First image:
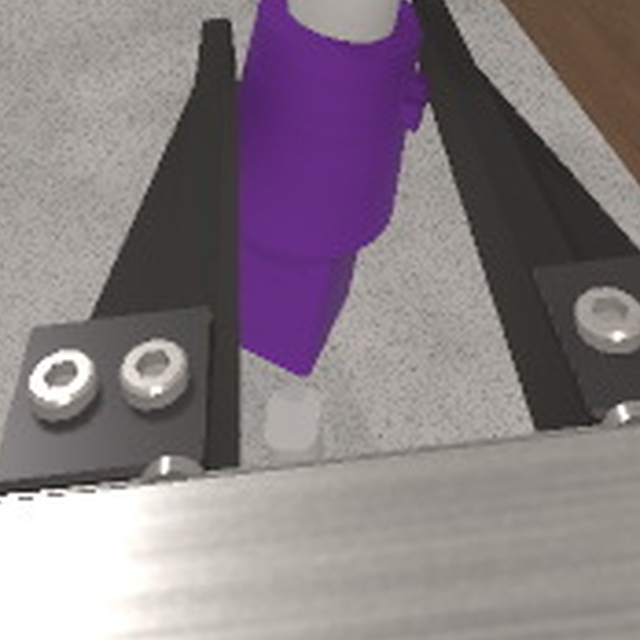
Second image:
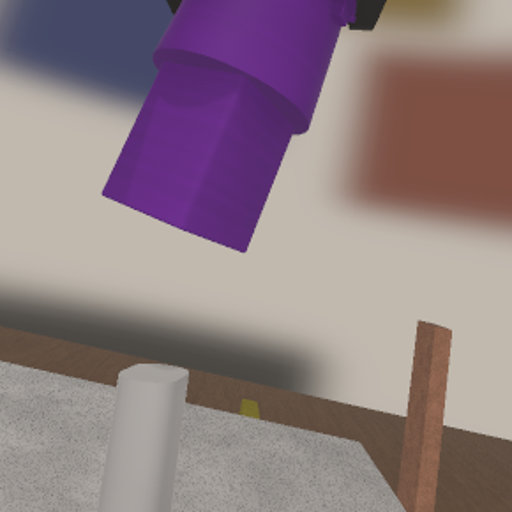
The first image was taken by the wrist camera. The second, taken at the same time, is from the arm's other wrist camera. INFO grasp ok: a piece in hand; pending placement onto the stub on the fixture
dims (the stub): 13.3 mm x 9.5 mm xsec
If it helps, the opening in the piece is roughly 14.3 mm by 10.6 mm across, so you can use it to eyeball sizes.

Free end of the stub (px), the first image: (292, 417)
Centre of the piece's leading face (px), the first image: (280, 311)
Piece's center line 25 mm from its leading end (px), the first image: (306, 186)
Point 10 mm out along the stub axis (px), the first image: (286, 370)
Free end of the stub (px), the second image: (155, 372)
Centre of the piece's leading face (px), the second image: (176, 225)
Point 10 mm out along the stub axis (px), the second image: (164, 307)
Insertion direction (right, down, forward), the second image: [-0.11, 0.96, -0.25]
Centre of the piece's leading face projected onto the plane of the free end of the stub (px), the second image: (154, 374)
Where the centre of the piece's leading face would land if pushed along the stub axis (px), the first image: (294, 425)

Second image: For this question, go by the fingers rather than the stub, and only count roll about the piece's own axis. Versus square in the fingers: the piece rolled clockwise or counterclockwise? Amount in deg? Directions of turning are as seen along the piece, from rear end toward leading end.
25° clockwise

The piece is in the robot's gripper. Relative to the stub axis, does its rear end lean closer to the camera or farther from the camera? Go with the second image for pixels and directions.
Closer

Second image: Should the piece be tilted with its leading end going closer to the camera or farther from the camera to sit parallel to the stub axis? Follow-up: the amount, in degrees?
5° closer

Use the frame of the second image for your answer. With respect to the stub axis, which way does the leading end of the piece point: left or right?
Left

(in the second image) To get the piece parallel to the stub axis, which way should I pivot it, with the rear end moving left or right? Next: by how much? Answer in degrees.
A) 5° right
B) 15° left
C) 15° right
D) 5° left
B

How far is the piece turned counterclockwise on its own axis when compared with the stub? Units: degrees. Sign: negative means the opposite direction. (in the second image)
-18

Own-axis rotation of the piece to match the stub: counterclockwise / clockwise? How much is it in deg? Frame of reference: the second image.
18° counterclockwise

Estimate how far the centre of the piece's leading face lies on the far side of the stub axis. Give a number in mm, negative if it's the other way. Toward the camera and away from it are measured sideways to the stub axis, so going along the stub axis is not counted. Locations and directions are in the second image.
-2

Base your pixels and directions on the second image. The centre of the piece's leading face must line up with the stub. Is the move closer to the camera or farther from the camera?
Farther
